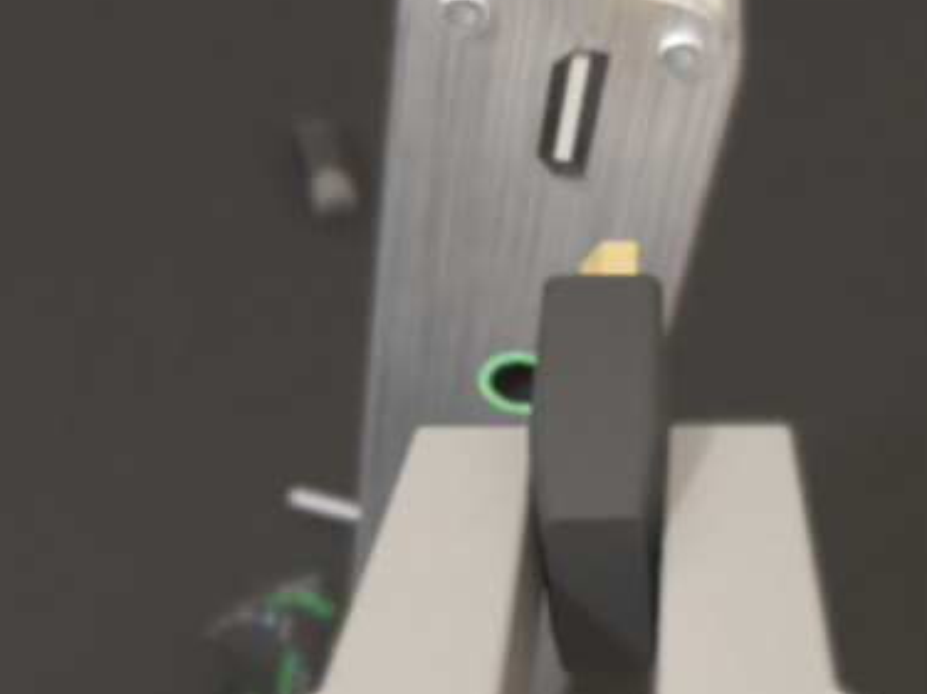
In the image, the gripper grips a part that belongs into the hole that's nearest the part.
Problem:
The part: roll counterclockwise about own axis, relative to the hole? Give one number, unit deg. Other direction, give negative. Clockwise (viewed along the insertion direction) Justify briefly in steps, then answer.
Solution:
Across its tip, its midline runs from (585, 312) to (640, 311)
Matched to the hole, that would run from (585, 307) to (639, 316)
So it's rolled about 13° counterclockwise
=> 13
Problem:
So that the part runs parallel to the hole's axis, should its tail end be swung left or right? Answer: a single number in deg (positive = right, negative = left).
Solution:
-1
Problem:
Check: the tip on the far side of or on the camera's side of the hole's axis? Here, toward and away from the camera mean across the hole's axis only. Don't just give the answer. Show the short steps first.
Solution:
Tip at (612, 311), hole at (570, 115)
Gap along the axis ≈ 20.6 mm
Pushed straight in, it lands at (623, 159)
Its miss has a component of 37.1 px away from the camera
Scale that way ≈ 9.05 px/mm
Offset = 37.1 / 9.05 = 4.1 mm
=> far side
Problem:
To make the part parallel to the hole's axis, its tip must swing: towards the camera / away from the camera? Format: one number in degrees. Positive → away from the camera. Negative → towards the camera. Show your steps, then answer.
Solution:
If it were straight, the part would be seen about 43° from end-on
It's seen about 36° from end-on
Its tail end leans 43 - 36 = 7° towards the camera, so its tip points away from the camera
=> -7
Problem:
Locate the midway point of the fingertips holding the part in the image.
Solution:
(607, 486)
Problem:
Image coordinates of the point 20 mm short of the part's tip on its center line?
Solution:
(606, 473)
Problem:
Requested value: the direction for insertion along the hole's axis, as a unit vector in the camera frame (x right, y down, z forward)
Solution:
[-0.02, -0.75, 0.66]
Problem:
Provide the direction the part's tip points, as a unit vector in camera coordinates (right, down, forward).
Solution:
[-0.05, -0.67, 0.74]
